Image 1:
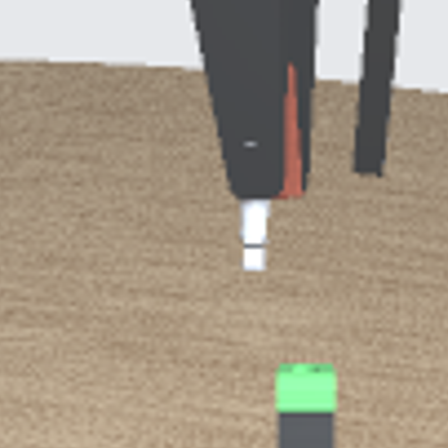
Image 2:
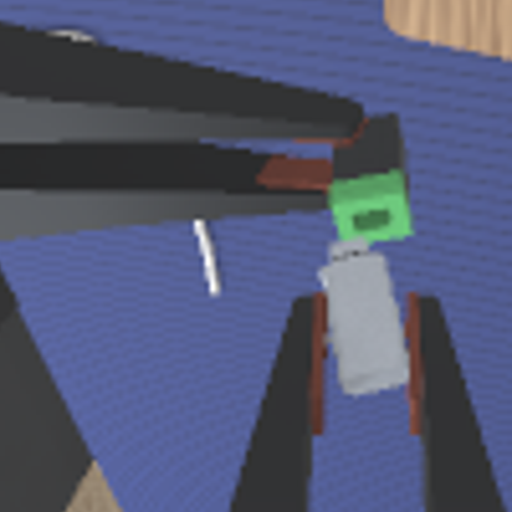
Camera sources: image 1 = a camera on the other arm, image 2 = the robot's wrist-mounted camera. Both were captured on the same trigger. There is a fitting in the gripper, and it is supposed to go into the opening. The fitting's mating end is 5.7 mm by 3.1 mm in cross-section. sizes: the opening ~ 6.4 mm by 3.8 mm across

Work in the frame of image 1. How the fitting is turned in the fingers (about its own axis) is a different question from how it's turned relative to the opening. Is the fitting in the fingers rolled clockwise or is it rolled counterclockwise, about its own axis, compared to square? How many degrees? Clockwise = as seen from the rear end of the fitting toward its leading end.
Unclear from this view: somewhere between 3 degrees clockwise and 32 degrees counterclockwise. I'd look again from closer, or from another side.

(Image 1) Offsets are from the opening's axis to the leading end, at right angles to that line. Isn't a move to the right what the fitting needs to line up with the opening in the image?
Yes

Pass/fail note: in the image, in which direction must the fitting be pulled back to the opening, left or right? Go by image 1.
Right

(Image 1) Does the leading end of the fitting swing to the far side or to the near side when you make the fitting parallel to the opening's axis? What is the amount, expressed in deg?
Far side, 7 degrees

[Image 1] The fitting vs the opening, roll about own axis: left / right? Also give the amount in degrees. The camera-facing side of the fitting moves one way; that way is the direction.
Hard to tell from this view: somewhere between 10 degrees left and 25 degrees right. I'd look again from closer, or from another side.

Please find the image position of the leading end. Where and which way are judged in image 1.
[253, 270]

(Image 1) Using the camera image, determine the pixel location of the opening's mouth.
[306, 368]

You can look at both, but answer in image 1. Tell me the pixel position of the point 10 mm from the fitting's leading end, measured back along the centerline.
[254, 207]

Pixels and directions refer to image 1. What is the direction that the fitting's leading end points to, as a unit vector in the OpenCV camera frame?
[-0.01, 0.99, 0.14]

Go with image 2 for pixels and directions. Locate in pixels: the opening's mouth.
[372, 220]

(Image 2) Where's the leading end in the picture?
[349, 247]

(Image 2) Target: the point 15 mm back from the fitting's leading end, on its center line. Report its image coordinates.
[362, 314]

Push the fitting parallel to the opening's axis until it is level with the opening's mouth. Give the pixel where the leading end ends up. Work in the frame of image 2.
[348, 182]

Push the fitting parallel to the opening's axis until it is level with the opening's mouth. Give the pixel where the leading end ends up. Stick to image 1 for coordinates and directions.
[254, 370]
